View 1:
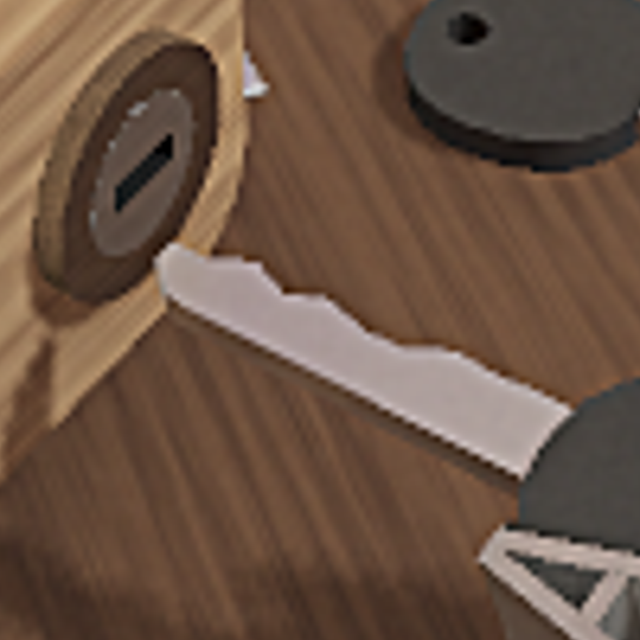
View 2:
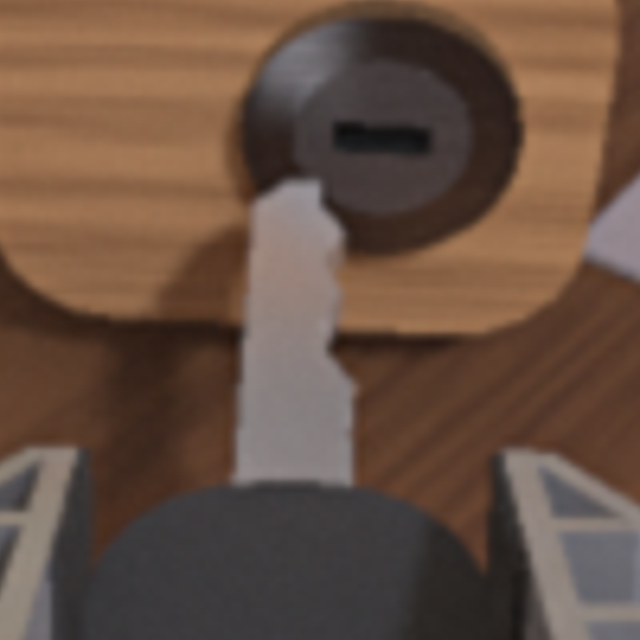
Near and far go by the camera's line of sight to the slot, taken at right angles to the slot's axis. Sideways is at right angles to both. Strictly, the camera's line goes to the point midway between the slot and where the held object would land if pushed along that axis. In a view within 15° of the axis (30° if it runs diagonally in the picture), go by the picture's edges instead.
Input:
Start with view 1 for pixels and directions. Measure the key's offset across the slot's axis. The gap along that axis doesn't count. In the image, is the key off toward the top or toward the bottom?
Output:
Bottom
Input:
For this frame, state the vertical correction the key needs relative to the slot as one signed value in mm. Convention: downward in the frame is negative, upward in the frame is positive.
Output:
+5.0 mm
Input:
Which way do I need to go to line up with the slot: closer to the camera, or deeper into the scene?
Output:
Deeper into the scene.
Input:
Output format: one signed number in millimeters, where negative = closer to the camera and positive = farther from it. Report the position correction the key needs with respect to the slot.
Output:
2.4
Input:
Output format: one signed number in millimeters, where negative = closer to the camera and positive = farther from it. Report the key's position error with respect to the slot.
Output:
-2.4
